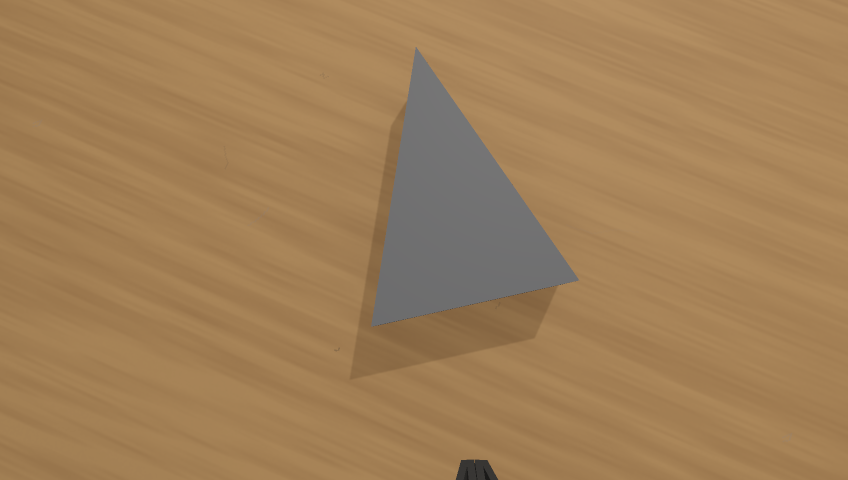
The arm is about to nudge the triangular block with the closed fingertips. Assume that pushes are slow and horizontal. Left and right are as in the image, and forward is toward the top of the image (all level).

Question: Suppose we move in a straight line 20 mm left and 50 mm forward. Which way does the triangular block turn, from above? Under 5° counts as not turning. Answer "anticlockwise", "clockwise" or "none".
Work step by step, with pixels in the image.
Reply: The push goes from [474, 469] to [388, 259].
In the image, it goes mostly up.
The center of mass is at [452, 221].
The push's line passes left of the center of mass.
Pushing up, left of the center of mass, turns it clockwise.
Answer: clockwise

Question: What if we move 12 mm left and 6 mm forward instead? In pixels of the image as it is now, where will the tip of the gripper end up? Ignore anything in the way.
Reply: [424, 443]
